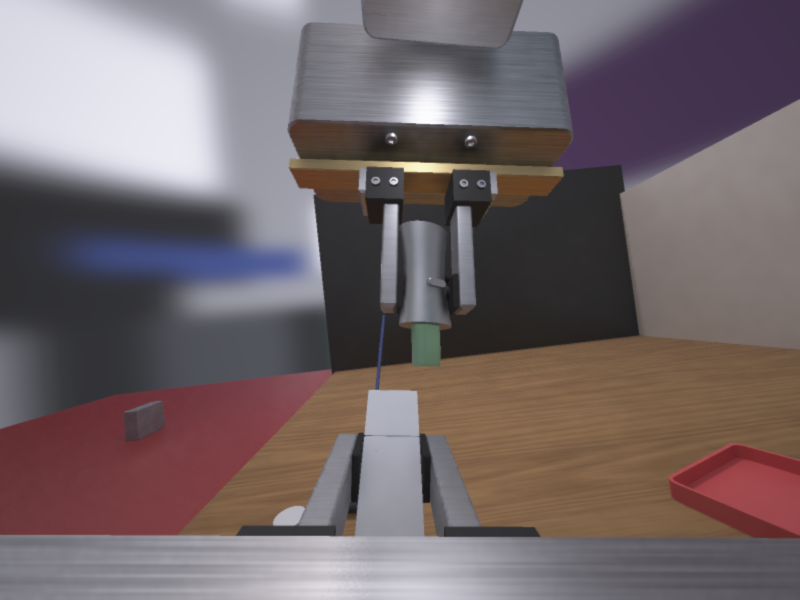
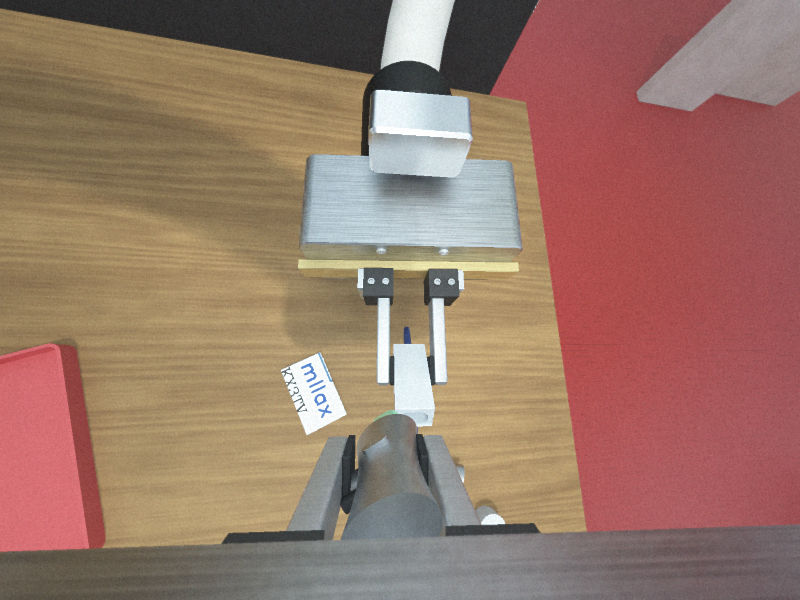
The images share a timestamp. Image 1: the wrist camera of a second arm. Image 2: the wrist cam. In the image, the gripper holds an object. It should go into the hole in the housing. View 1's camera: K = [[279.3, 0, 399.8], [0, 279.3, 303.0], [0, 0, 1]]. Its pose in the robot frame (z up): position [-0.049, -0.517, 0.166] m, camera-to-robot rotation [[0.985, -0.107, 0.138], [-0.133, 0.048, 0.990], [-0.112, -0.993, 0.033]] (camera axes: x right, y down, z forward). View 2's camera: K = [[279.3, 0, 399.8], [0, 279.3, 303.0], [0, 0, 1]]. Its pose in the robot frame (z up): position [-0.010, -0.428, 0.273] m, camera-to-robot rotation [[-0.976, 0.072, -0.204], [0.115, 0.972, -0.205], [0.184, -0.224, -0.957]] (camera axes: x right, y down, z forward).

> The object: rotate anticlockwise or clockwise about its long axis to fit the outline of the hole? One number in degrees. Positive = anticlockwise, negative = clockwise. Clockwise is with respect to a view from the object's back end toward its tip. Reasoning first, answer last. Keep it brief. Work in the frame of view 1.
Across its tip, its midline runs from (414, 365) to (437, 366)
Matched to the hole, that would run from (412, 366) to (440, 366)
So it's rolled about 31° anticlockwise
Answer: -31
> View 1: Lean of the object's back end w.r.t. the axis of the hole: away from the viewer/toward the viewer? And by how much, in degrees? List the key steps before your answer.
Tip at (426, 366)
50 mm back along its center line: (424, 254)
If it were straight, that would be at (420, 290)
The difference has a component of 45.1 px toward the viewer
At about 1.63 px/mm, that's 45.1 / 1.63 = 27.7 mm
Its back end leans asin(27.7 / 50) = 34° that way, so its tip points away from the viewer
Answer: Toward, 34°
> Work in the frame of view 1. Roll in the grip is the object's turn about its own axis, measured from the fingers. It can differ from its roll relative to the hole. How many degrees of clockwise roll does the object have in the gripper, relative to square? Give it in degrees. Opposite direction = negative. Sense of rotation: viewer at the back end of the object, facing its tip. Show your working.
Across its tip, its midline runs from (414, 365) to (437, 366)
Square in the fingers, that would run from (412, 366) to (440, 366)
So it's rolled about 31° anticlockwise
Answer: -31
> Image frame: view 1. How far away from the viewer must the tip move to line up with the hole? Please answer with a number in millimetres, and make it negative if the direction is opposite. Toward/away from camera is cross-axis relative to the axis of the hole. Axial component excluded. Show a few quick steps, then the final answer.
View 1: tip at (426, 366), hole at (392, 399)
View 2: tip at (386, 421), hole at (414, 418)
Let g be the gap along the axis, d the offset away from view 1's camera, and s the offset to the right in view 1
s ≈ 14.3 mm
In view 1 it looks 13.1 mm out along the axis: 0.87 g - 0.49 d + 0.03 s = 13.1
In view 2 it looks 0.4 mm out along the axis: 0.83 g + 0.55 d - 0.1 s = 0.4
Solving: g = 8.9 mm, d = -10.1 mm
Answer: 10.1
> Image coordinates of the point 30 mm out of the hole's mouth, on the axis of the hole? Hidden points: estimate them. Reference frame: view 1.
(393, 343)
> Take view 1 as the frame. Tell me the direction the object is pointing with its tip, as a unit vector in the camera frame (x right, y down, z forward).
[0.00, 0.97, -0.26]
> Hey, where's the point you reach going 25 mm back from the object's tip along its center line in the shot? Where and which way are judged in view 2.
(387, 451)
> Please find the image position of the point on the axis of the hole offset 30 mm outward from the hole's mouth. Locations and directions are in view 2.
(420, 484)
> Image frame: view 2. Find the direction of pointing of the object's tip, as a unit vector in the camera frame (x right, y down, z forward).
[-0.06, 0.00, 1.00]
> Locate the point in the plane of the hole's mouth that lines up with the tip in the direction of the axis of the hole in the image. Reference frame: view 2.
(386, 404)
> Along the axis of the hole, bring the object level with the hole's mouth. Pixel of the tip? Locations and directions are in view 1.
(428, 385)
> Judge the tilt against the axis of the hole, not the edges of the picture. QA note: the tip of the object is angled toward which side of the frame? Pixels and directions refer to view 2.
Left
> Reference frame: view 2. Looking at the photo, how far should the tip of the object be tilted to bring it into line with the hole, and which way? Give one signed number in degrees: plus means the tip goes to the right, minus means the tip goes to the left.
3°
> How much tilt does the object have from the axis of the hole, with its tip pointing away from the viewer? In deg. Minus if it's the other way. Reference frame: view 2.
33
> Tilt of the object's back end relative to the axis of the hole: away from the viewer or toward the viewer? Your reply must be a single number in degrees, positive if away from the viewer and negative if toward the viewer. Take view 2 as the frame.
-33
